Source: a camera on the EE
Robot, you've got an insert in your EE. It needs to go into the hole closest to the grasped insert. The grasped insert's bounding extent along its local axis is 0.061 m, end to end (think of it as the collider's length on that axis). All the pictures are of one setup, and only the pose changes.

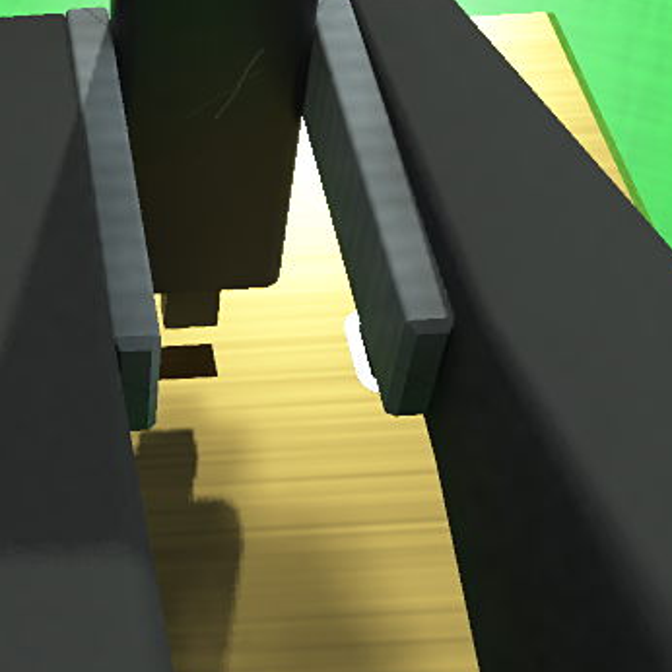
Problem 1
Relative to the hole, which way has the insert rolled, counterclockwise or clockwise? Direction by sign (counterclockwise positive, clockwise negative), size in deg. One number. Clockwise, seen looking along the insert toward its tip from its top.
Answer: 0
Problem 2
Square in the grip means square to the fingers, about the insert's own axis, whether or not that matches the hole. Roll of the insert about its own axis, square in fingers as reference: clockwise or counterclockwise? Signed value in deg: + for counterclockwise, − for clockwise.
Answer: 0
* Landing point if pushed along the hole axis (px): (184, 361)

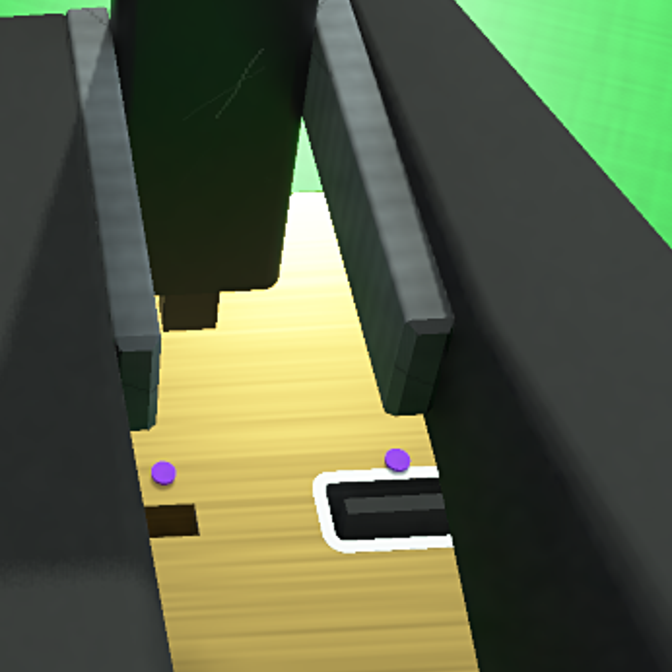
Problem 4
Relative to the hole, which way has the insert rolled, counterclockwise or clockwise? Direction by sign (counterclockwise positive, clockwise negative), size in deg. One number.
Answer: 0
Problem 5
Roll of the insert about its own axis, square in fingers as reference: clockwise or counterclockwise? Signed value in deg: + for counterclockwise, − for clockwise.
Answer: 0
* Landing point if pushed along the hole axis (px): (170, 520)

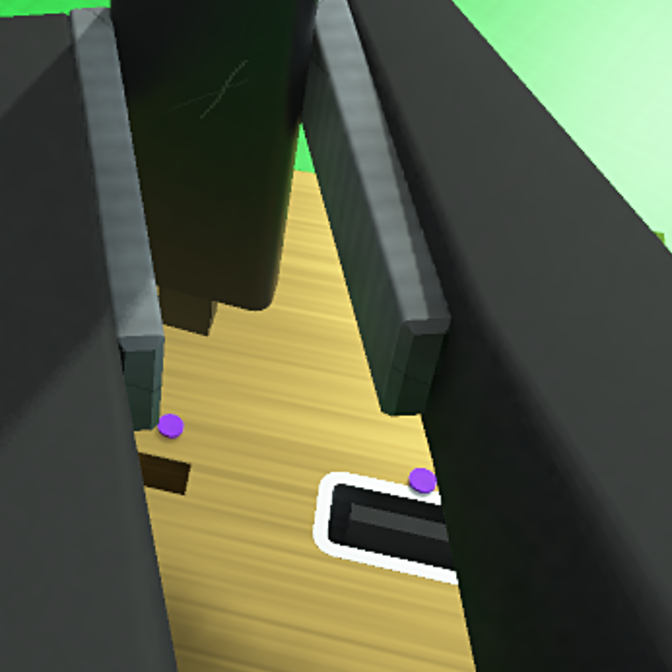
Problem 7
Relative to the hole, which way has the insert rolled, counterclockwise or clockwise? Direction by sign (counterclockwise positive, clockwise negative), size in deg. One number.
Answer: -5
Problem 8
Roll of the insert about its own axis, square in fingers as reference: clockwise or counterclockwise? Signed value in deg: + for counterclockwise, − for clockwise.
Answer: -23
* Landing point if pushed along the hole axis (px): (174, 468)

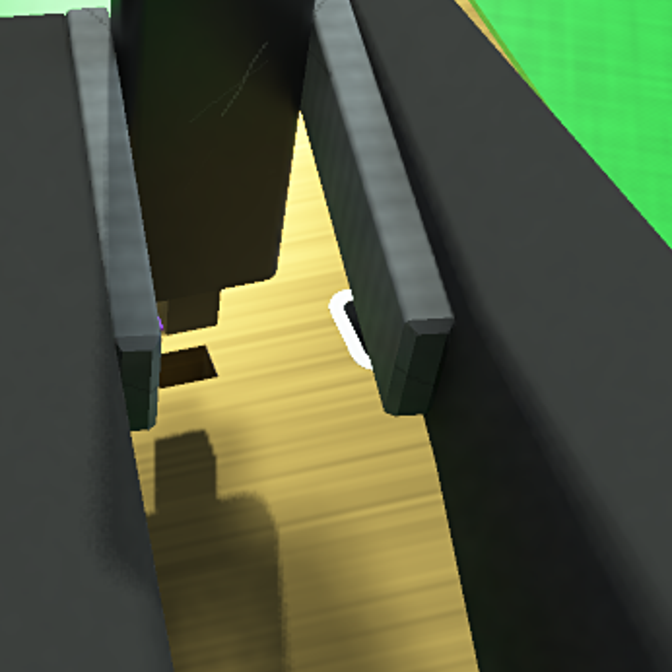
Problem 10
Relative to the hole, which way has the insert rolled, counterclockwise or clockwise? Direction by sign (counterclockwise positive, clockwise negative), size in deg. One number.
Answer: 0
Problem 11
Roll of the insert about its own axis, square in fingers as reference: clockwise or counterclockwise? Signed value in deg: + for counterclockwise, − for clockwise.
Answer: +10
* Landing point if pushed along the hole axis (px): (182, 365)

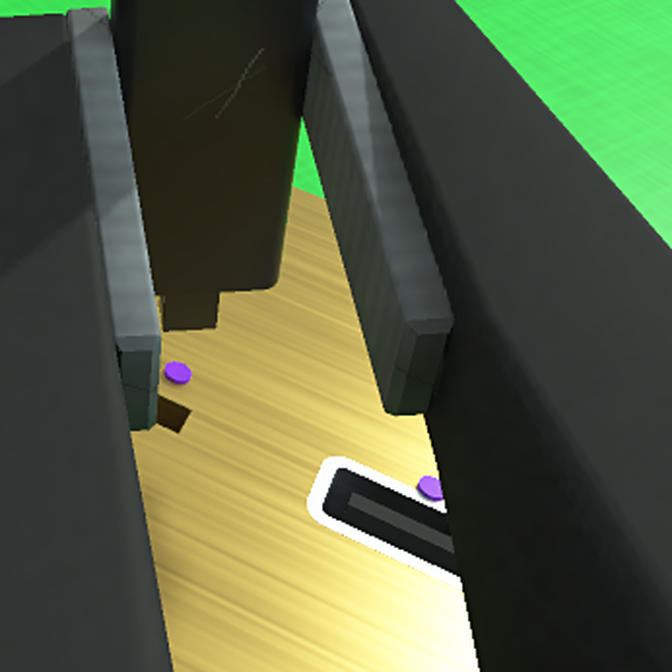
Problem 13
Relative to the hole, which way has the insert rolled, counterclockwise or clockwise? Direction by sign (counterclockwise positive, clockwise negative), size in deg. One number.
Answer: +29
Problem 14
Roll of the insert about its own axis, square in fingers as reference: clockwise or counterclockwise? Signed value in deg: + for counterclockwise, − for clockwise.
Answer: 0
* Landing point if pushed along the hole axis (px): (158, 408)

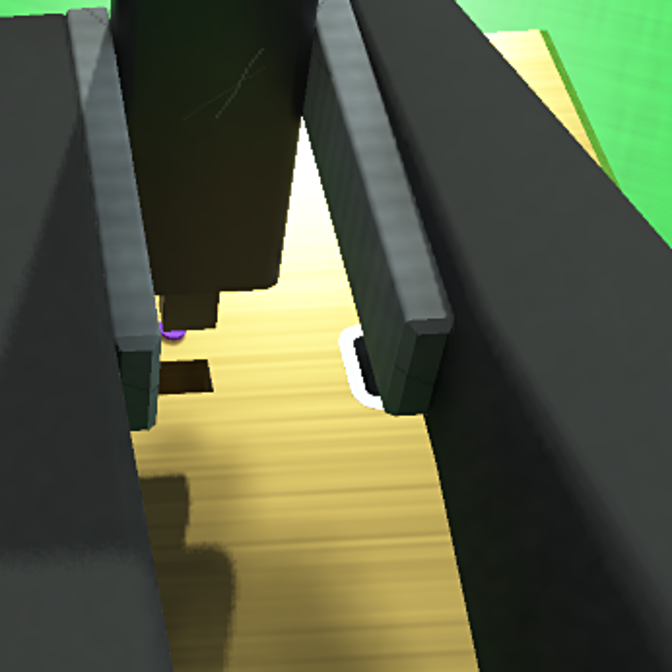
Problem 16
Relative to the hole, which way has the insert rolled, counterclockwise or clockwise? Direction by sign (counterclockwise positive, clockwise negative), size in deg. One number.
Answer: 0
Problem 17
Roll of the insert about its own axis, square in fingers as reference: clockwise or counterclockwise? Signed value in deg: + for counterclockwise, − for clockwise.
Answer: 0
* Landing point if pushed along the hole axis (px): (182, 379)

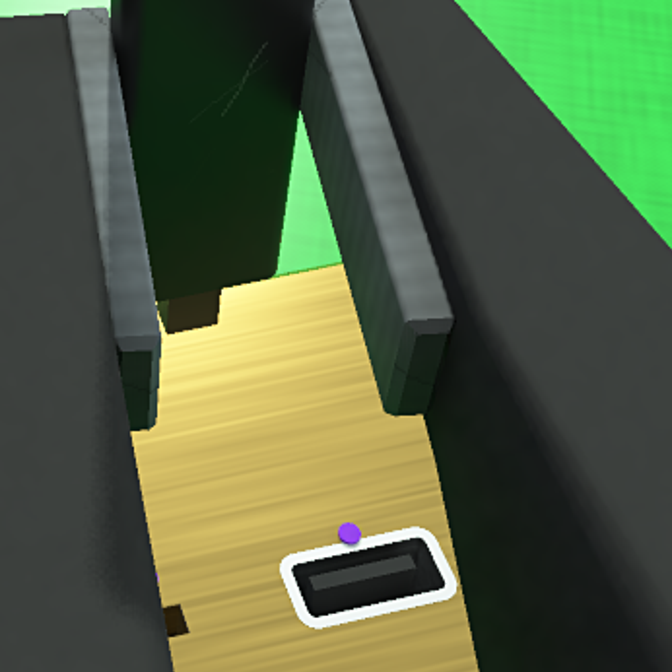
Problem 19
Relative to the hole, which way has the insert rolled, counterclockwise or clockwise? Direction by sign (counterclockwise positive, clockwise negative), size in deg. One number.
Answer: 0
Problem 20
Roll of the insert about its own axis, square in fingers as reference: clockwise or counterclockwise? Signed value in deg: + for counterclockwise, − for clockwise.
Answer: +10
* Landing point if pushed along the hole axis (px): (161, 624)

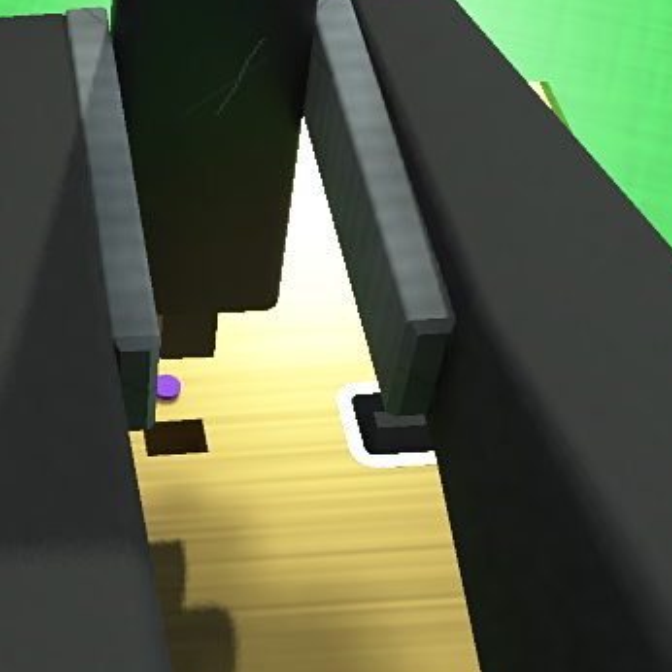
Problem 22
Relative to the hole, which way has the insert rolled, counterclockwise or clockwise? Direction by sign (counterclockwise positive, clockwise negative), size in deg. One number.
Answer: 0
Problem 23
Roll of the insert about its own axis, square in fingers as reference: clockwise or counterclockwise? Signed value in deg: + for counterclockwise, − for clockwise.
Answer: 0
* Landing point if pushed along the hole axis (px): (181, 424)
